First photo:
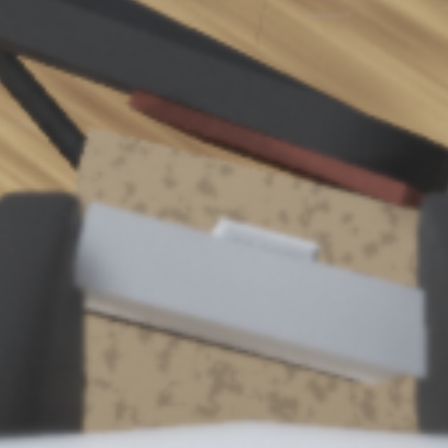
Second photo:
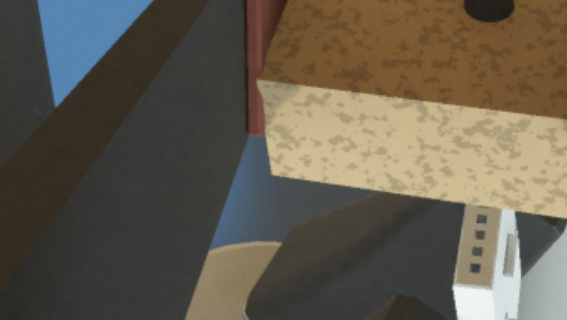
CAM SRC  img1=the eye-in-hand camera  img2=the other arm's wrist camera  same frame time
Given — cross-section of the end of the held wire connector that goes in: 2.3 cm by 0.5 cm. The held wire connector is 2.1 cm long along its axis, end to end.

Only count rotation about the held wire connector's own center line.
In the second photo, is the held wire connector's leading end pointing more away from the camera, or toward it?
Toward
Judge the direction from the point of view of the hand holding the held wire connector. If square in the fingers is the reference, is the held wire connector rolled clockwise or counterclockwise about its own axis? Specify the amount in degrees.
Clockwise, 14°
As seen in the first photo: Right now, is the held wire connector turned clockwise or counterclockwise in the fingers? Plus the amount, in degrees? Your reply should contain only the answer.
Clockwise, 14°
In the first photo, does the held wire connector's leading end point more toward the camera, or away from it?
Away
